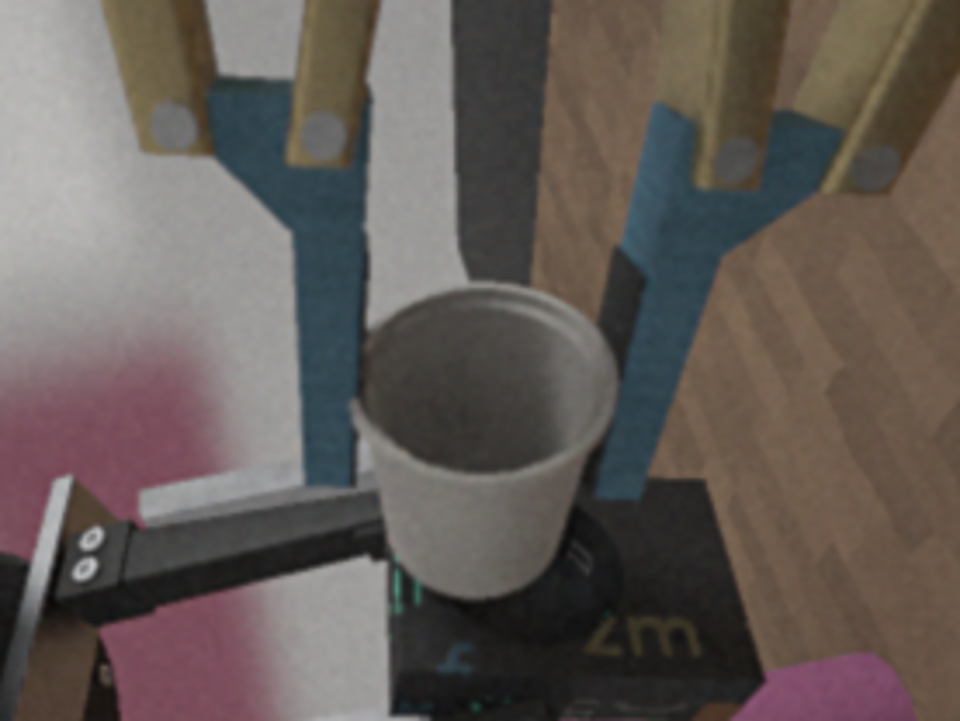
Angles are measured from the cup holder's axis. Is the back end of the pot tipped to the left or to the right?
left

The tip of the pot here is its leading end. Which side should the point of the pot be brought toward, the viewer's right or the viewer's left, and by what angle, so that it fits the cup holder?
The viewer's left, 6°

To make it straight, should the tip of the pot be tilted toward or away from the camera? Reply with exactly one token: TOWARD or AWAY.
TOWARD

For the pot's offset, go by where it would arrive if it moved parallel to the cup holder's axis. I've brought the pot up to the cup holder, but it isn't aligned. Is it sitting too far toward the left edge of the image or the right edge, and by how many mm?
The left edge, 10.1 mm

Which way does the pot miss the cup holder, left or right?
left
